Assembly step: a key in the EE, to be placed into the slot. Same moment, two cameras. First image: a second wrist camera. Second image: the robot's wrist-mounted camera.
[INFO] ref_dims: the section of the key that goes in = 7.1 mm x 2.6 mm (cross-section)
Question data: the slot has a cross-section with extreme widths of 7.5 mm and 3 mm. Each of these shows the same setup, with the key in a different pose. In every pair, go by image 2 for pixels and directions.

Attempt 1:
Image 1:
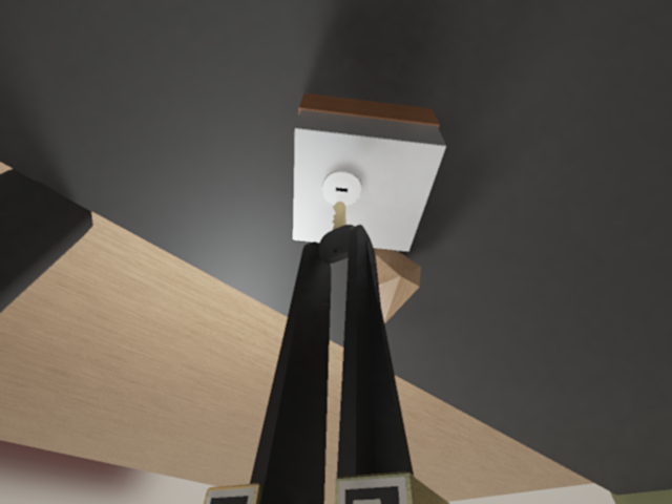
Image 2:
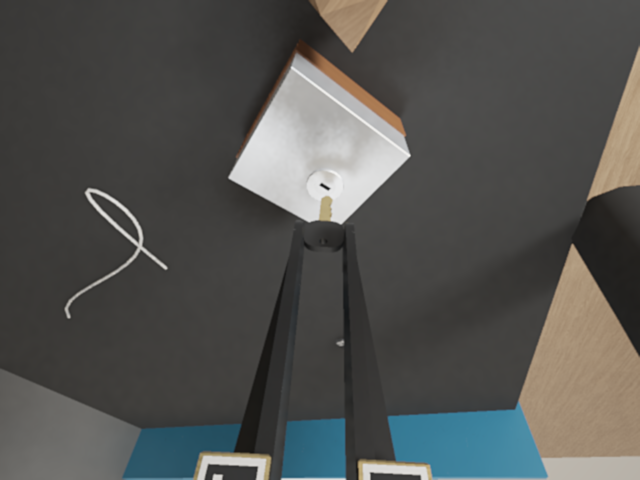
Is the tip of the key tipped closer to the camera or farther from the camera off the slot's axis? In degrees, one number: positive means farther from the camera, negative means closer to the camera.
1
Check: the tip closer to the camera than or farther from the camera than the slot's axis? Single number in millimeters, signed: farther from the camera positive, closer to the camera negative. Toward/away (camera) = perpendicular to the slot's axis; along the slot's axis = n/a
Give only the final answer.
-0.6
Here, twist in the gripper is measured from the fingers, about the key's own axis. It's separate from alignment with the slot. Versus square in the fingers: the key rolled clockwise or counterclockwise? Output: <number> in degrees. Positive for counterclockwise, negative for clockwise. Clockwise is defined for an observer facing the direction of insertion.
0
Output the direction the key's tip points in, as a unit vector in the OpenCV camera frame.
[0.07, -0.68, 0.73]
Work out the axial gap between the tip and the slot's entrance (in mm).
11.7 mm

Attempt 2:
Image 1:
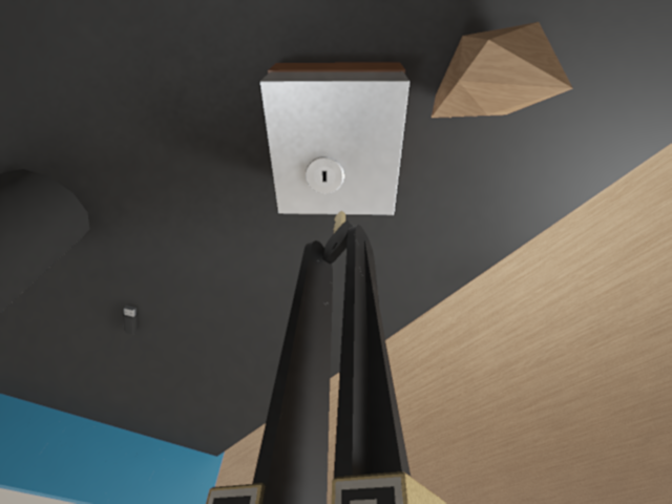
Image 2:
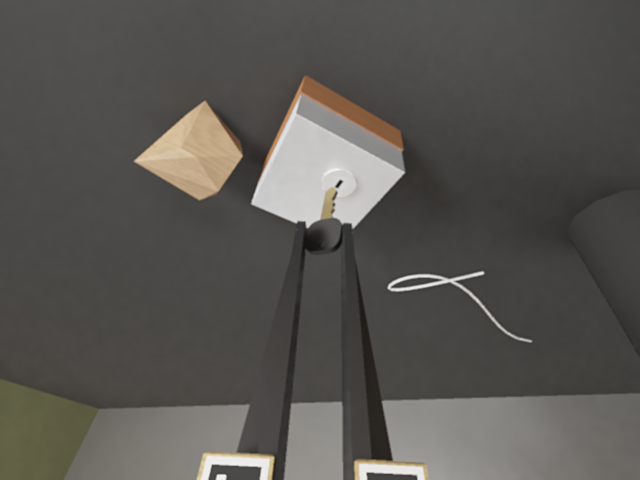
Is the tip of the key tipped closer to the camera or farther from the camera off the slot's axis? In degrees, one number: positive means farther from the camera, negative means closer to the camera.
-8
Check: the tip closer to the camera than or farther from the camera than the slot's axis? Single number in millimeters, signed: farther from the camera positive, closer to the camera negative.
-15.1
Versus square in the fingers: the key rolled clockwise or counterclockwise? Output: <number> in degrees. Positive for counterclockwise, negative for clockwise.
27
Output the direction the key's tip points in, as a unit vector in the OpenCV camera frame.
[0.16, -0.82, 0.55]
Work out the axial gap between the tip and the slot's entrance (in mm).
23.8 mm

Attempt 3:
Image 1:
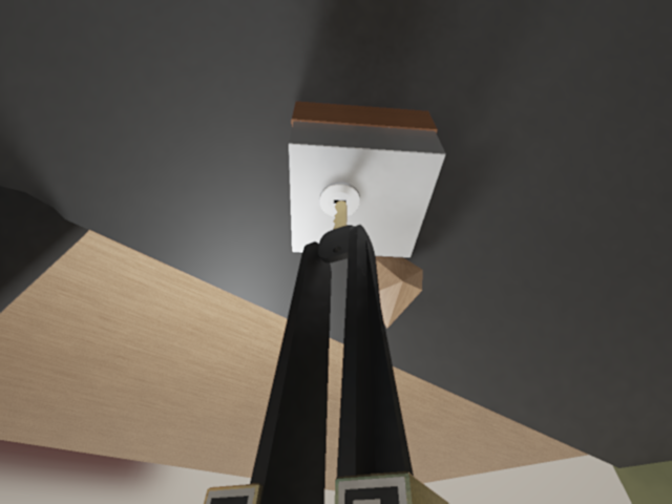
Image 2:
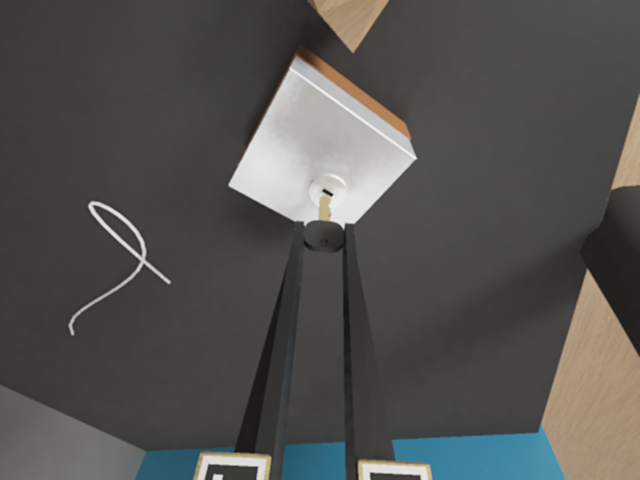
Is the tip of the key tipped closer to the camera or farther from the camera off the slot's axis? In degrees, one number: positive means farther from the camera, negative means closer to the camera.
-3
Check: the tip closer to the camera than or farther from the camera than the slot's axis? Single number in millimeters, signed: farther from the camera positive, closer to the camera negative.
1.1
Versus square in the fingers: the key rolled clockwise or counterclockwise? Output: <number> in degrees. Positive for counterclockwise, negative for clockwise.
-4
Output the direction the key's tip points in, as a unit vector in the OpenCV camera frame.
[0.04, -0.69, 0.72]
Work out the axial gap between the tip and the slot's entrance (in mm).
2.9 mm

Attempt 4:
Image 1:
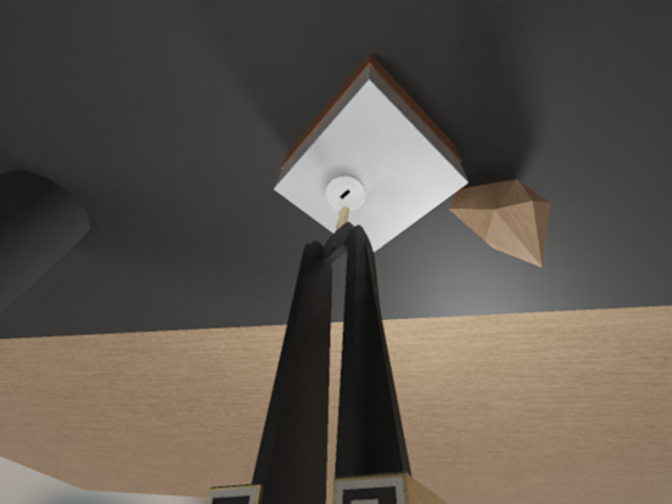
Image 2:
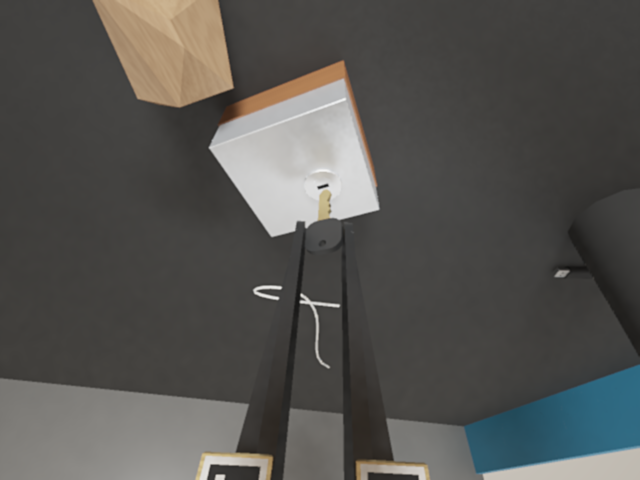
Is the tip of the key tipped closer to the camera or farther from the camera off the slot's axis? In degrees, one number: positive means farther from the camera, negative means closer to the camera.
-5
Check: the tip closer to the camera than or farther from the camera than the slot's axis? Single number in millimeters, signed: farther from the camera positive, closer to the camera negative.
-3.6
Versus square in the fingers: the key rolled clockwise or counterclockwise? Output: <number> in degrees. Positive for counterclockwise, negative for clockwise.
22
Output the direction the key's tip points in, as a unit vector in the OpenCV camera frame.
[0.04, -0.79, 0.61]
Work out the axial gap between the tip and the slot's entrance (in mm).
8.9 mm

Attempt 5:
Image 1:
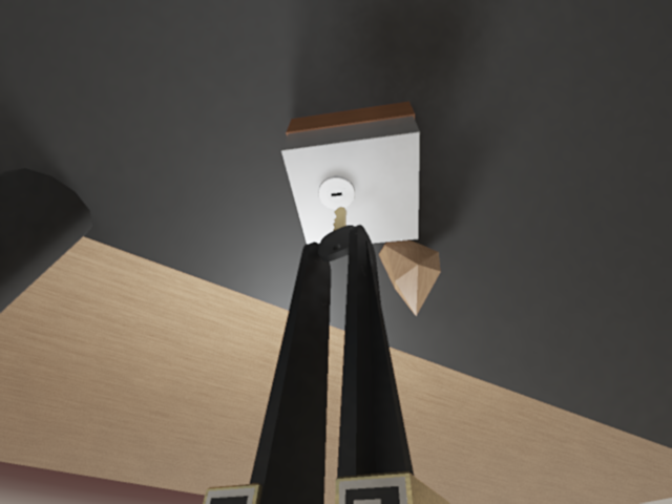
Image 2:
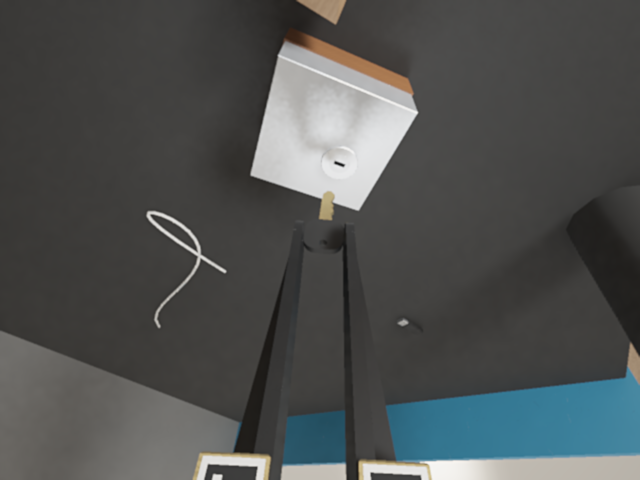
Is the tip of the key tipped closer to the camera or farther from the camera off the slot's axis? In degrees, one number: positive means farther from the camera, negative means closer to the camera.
-4
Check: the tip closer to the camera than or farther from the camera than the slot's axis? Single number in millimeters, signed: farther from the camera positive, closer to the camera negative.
3.7
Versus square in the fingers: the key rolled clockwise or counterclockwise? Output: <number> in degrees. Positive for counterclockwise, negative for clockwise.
0
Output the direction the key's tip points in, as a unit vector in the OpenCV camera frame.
[0.11, -0.76, 0.64]
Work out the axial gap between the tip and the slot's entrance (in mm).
24.7 mm

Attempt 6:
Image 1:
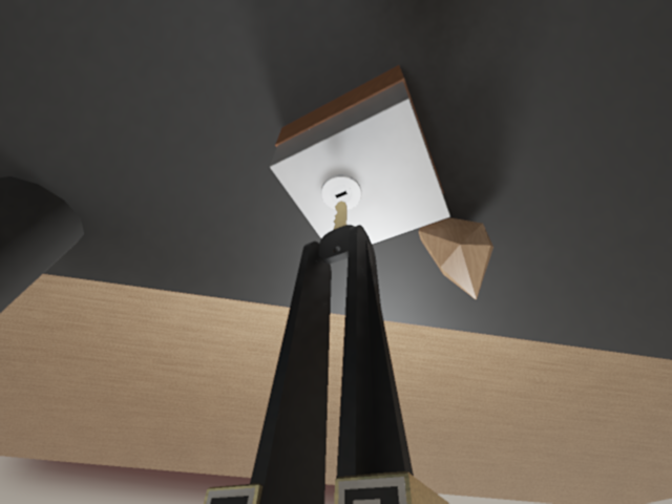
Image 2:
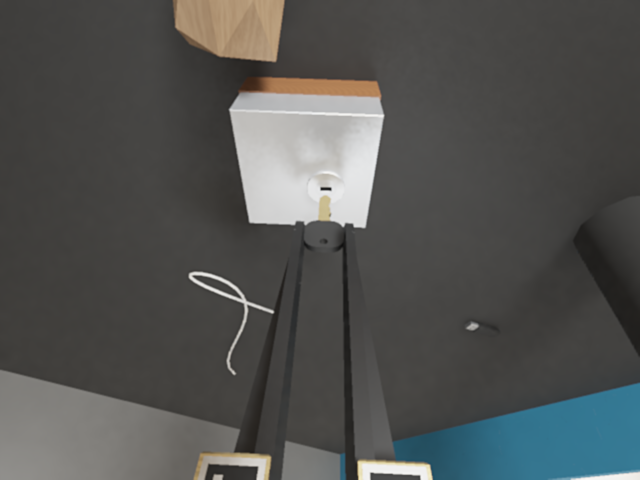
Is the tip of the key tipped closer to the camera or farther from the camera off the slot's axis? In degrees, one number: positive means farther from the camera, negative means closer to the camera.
0
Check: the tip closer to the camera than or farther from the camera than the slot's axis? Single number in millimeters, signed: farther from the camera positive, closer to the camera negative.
0.0
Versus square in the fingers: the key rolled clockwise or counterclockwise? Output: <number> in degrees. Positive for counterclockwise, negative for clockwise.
0
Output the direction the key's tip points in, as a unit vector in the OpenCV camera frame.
[0.04, -0.69, 0.72]
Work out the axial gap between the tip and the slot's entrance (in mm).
8.2 mm
